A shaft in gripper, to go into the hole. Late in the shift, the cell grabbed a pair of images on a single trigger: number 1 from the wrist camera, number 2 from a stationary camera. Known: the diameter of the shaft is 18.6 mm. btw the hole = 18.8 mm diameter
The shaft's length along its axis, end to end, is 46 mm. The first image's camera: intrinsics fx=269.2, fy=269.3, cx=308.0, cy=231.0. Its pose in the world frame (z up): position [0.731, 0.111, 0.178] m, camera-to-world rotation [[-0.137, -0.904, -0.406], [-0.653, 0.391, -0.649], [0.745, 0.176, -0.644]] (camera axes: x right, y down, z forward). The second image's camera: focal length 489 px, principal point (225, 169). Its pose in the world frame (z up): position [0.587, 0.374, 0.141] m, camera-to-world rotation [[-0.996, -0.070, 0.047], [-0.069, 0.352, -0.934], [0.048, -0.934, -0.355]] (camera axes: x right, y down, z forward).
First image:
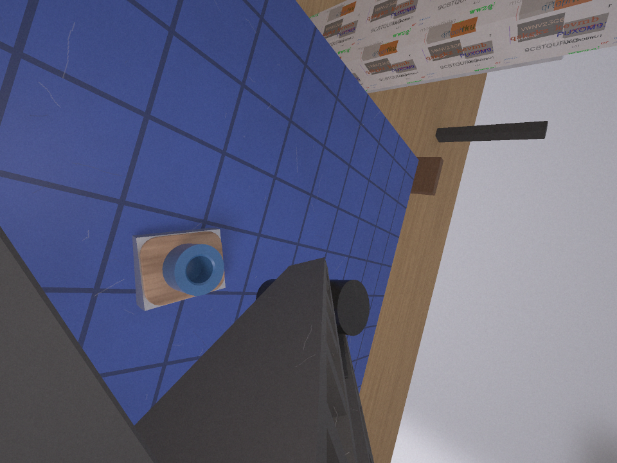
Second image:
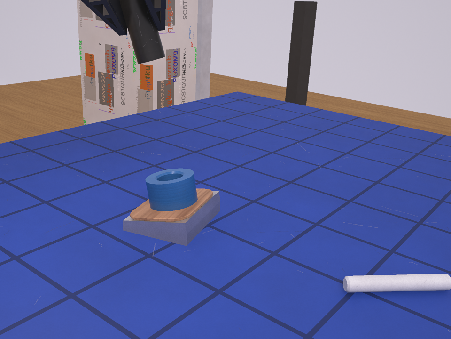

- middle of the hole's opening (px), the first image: (201, 269)
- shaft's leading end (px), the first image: (272, 299)
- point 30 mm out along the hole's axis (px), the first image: (224, 274)
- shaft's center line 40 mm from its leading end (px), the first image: (341, 305)
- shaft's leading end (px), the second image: (151, 60)
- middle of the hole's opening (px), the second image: (169, 176)
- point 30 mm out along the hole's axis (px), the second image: (163, 135)
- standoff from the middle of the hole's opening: 82 mm
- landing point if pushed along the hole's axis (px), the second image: (171, 179)
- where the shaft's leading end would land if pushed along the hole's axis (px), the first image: (191, 279)

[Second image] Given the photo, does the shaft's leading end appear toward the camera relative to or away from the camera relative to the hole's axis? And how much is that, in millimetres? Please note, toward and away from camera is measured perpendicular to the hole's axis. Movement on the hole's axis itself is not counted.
toward, 9 mm

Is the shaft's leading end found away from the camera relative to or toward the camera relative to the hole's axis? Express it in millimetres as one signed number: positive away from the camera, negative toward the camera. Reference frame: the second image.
-9

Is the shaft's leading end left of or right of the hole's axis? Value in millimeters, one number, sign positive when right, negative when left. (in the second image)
1

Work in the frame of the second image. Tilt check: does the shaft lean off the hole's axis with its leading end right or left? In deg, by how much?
right, 7°
